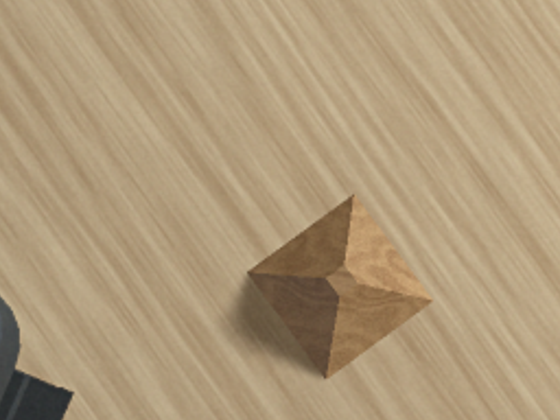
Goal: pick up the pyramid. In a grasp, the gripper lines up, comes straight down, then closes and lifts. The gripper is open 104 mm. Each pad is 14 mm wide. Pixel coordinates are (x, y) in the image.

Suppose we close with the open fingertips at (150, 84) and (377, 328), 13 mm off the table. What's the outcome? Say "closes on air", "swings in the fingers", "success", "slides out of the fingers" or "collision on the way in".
slides out of the fingers
